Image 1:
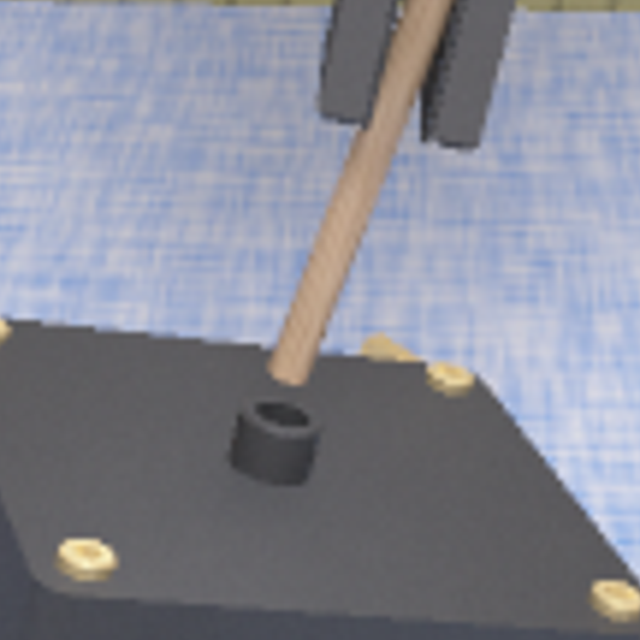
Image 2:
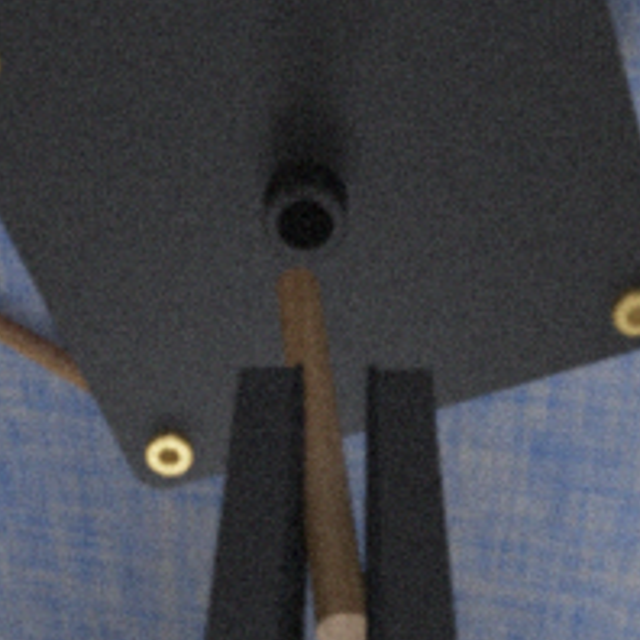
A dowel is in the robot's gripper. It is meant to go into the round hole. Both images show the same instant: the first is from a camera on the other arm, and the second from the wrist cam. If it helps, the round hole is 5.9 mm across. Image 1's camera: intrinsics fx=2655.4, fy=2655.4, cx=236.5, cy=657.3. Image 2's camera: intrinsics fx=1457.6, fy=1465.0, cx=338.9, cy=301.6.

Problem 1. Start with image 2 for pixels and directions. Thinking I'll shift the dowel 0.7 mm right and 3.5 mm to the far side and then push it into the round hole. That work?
No. That move goes the wrong way. Tilt the dowel's tail end 5° left and 7° to the near side, pivoting on its tip. Shift the dowel 0.7 mm right and 3.5 mm to the near side. Then slide it straight in.
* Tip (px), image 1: (288, 372)
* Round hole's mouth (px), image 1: (282, 414)
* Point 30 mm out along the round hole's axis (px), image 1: (355, 139)
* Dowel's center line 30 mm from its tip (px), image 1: (387, 110)
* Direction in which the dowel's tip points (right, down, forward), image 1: [-0.30, 0.76, 0.58]
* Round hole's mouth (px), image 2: (305, 225)
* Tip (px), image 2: (297, 285)
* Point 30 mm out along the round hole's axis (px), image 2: (304, 391)
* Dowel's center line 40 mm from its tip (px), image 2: (339, 596)
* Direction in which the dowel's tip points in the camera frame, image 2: [-0.10, -0.61, 0.78]
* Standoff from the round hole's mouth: 6.1 mm
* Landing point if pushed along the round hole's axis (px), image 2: (298, 255)
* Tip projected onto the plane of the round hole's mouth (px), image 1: (273, 426)
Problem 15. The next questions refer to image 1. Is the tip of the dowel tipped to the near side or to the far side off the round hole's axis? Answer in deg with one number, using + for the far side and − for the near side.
+7
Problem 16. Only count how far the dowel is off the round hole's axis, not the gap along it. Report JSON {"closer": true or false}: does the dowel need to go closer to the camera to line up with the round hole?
{"closer": false}
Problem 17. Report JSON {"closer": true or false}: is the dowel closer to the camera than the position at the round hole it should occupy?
{"closer": true}
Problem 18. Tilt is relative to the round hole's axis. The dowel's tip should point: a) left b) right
b
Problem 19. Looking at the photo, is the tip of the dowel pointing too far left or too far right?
It's pointing too far left.
